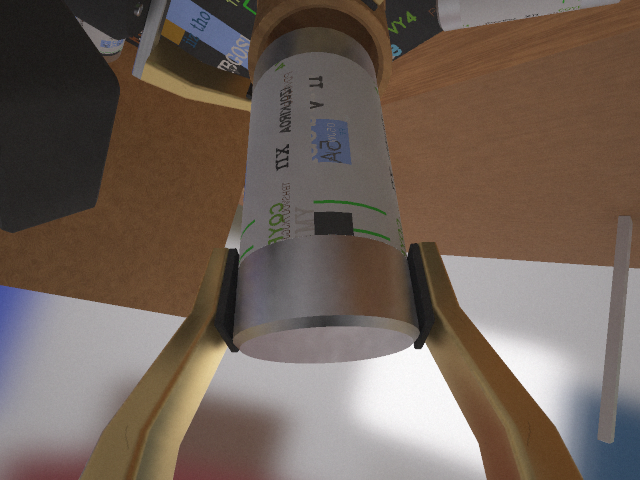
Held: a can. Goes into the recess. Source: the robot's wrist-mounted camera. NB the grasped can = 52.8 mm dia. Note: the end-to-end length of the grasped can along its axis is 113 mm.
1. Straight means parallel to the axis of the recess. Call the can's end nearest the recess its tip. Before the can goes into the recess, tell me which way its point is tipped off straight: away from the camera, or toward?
Toward
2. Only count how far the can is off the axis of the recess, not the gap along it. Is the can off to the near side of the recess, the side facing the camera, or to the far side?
near
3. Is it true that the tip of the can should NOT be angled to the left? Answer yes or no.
yes
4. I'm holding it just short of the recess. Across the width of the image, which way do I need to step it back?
To the right.
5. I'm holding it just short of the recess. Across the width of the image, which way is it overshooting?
To the left.
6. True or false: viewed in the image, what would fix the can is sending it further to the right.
True
